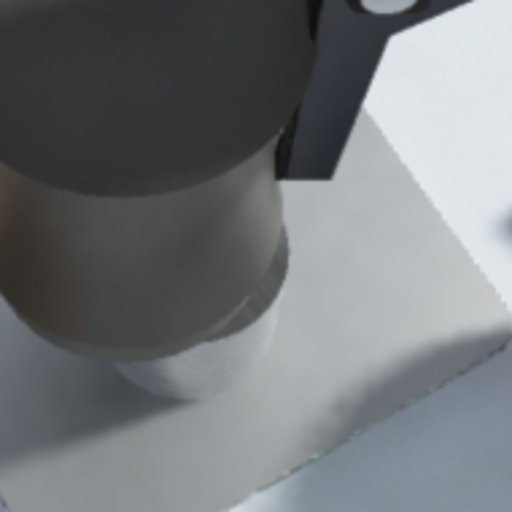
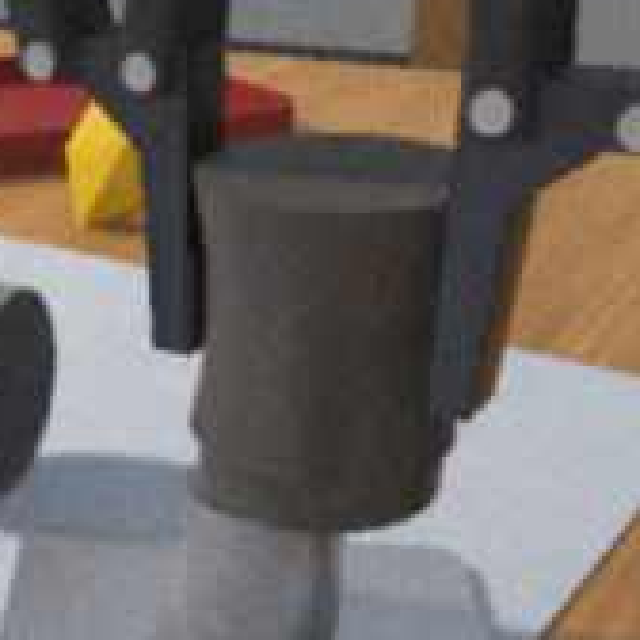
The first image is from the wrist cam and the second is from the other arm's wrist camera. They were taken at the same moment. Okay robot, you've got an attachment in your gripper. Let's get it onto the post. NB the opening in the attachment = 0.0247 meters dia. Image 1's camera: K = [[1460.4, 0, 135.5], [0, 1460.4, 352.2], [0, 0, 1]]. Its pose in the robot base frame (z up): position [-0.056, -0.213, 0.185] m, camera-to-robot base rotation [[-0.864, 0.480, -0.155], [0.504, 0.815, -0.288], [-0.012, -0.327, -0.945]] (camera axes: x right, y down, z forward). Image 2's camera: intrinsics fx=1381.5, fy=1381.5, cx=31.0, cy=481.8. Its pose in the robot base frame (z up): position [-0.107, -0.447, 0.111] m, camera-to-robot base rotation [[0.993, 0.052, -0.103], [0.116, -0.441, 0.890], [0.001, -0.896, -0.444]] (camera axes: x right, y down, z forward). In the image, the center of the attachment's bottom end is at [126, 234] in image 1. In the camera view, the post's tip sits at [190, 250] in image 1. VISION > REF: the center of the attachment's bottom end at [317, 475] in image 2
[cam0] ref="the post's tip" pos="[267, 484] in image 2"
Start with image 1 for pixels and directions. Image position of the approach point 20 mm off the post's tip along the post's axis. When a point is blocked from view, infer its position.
[194, 176]
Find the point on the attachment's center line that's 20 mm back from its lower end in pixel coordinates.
[124, 148]
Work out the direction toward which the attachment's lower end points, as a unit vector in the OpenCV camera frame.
[0.00, 0.37, 0.93]
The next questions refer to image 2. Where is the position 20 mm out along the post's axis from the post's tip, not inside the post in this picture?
[278, 351]
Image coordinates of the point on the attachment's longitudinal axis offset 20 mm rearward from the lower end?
[326, 339]
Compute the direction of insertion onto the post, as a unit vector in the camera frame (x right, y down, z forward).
[0.00, 0.90, 0.44]
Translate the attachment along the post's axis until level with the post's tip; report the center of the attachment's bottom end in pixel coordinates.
[314, 499]
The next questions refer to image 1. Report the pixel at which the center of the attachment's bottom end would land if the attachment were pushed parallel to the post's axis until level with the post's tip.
[126, 247]
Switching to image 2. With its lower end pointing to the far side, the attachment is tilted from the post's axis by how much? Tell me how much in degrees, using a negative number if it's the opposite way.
2
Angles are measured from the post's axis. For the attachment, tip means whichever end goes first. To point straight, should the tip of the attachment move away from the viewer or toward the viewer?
toward
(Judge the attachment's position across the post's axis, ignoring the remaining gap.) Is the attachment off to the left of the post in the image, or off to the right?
It's off to the right.
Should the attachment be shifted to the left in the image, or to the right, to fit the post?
It should be shifted to the left.
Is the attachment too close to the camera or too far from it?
Too close
